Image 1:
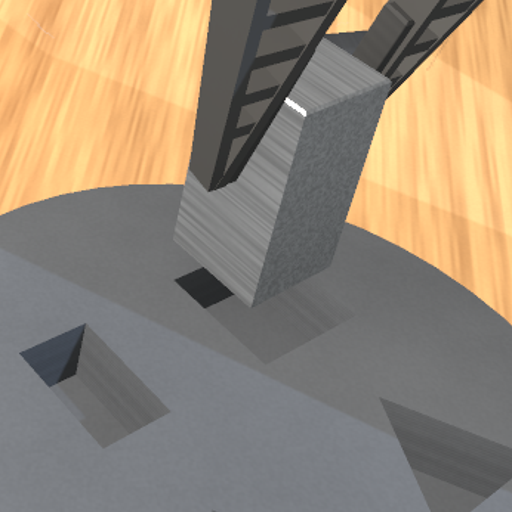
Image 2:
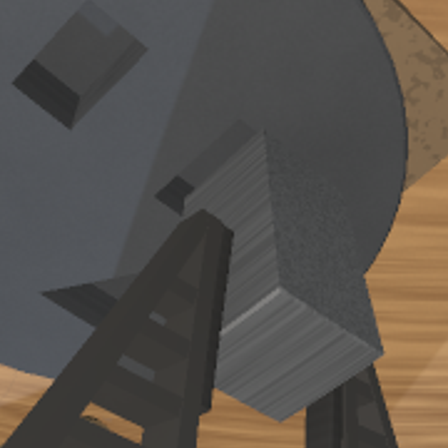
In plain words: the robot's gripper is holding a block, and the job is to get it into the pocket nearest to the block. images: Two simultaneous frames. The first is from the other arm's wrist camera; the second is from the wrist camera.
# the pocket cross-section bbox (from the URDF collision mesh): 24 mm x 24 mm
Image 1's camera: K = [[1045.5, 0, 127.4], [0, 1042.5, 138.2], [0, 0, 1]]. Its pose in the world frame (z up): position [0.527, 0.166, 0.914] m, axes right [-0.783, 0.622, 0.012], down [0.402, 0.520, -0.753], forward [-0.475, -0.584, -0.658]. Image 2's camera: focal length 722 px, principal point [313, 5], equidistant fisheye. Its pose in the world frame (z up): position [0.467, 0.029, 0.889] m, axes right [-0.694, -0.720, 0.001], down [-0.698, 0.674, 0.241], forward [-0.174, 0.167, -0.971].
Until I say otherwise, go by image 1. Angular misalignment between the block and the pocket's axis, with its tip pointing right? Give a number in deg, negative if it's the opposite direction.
1
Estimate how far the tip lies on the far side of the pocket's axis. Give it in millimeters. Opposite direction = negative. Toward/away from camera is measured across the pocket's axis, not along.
3
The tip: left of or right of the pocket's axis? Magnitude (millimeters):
Left, 5 mm
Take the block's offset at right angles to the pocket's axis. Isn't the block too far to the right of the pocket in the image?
No
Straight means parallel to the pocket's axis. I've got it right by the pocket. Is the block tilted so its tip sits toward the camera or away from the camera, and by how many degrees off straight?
Tip away from the camera, 2°
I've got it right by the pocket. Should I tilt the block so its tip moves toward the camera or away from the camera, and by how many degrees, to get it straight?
Tip toward the camera, 2°
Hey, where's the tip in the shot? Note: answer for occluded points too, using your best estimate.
[250, 254]
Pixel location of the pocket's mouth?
[264, 297]
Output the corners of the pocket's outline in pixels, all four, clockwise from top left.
[173, 280], [264, 239], [355, 315], [265, 365]
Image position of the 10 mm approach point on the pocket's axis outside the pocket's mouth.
[278, 256]
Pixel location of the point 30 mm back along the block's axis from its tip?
[287, 120]
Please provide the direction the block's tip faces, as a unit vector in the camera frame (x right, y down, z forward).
[-0.13, 0.81, 0.58]
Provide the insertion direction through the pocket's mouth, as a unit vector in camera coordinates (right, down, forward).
[-0.16, 0.82, 0.55]
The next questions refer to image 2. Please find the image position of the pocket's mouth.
[241, 193]
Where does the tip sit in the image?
[264, 195]
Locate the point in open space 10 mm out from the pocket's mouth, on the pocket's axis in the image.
[244, 226]
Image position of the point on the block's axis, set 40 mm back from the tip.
[279, 358]
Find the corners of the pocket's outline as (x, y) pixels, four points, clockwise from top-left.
[153, 196], [239, 118], [329, 189], [243, 258]
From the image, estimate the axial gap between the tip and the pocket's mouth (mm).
6 mm
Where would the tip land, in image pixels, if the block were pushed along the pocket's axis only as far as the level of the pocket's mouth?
[261, 175]
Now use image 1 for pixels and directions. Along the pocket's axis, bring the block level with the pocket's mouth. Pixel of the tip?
[243, 279]
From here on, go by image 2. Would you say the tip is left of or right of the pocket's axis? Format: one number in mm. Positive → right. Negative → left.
4
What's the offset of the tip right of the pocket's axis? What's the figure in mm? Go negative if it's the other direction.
4
